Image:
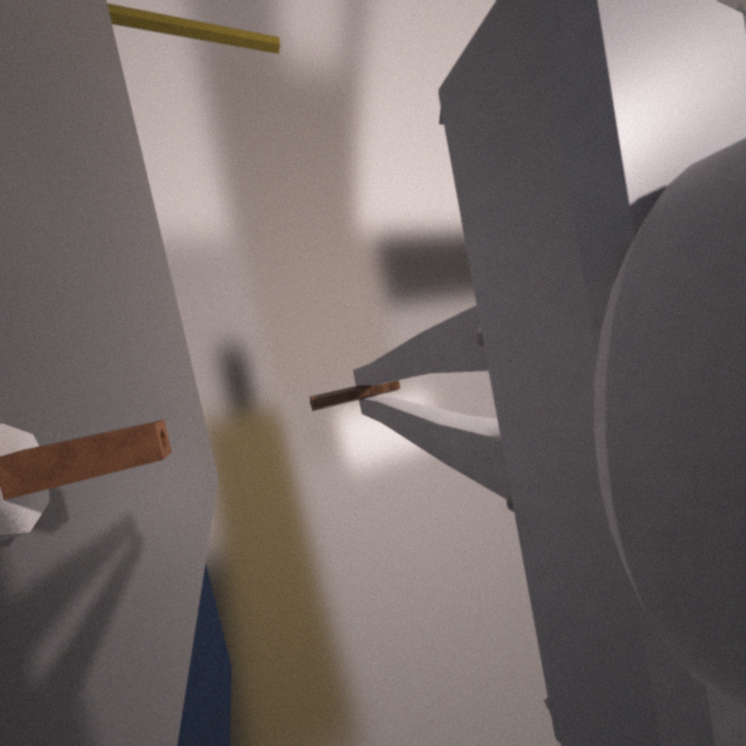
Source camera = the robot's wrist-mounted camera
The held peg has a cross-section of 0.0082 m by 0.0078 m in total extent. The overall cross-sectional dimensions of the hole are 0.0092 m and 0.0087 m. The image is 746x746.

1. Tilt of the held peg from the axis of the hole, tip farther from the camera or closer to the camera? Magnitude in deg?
0°
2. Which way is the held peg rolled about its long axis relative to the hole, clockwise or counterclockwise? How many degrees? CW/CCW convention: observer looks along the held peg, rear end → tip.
Unclear from this view: somewhere between 6° clockwise and 26° counterclockwise. A closer look or another angle would help.
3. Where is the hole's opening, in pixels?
[163, 438]
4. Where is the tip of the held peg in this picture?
[311, 404]
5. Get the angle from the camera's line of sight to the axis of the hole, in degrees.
77°
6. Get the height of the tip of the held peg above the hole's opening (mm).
68 mm
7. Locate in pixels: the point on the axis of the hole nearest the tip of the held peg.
[311, 404]
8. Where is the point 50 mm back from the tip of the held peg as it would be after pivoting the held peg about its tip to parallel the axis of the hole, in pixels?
[394, 384]
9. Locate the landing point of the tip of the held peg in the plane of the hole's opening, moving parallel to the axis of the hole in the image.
[163, 438]
